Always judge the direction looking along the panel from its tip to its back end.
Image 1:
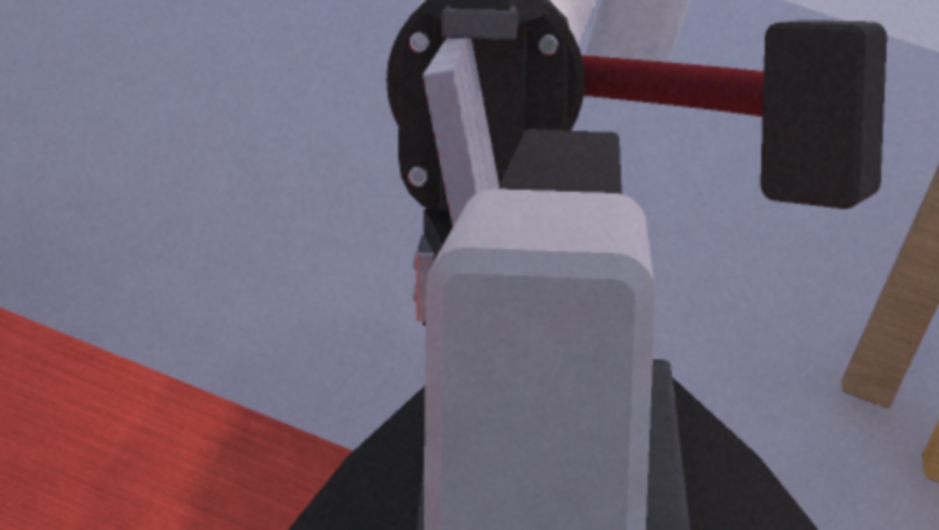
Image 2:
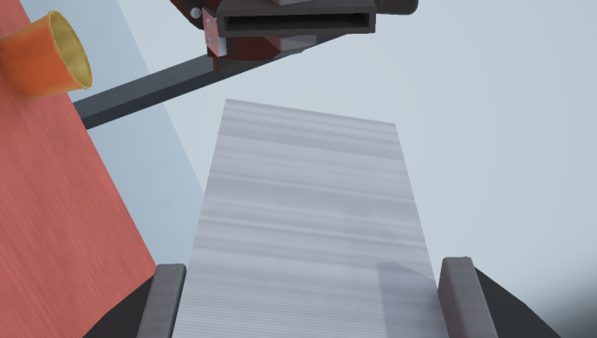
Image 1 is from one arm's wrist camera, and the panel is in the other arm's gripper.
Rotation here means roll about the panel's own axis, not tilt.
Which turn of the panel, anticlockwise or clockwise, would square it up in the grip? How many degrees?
clockwise, 12 degrees
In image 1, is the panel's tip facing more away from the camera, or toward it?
toward
